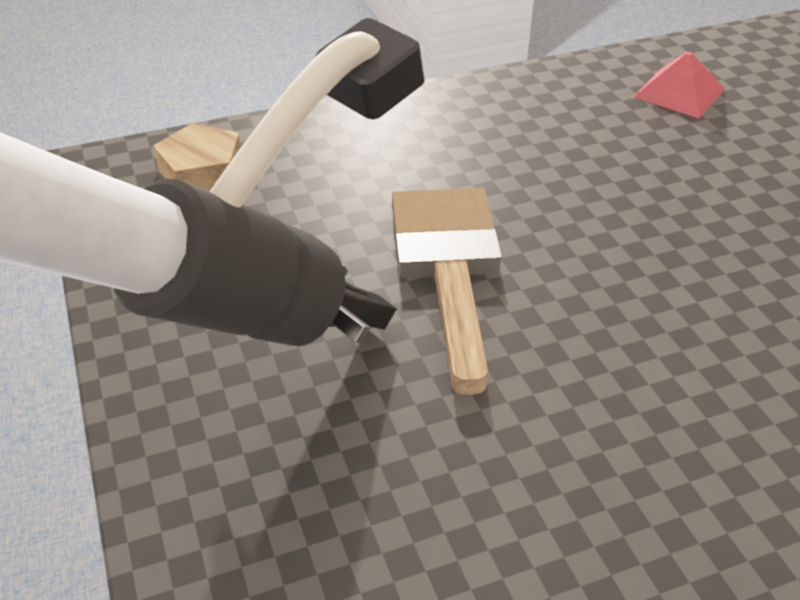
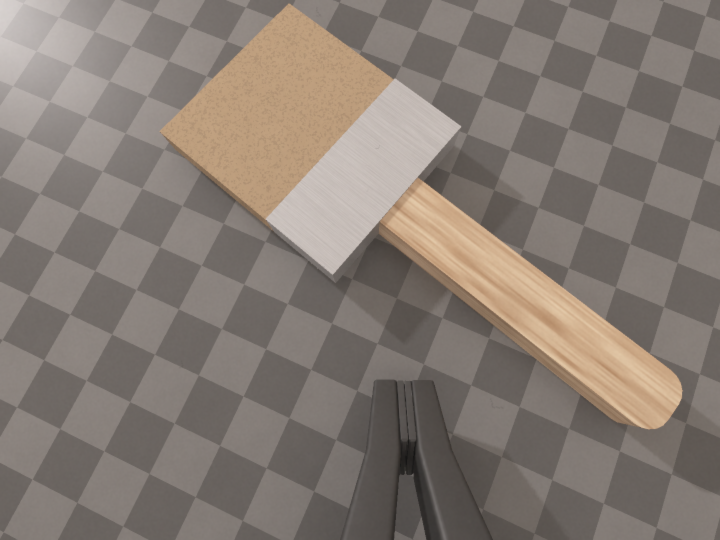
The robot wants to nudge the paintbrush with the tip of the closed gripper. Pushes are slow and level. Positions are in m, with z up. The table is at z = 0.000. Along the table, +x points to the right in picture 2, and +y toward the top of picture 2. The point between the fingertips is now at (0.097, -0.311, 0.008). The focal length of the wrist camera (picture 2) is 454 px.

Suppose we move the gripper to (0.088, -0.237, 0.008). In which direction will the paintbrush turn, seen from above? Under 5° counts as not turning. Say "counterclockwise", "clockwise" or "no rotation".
no rotation

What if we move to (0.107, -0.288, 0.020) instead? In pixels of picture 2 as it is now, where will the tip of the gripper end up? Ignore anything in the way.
(442, 310)
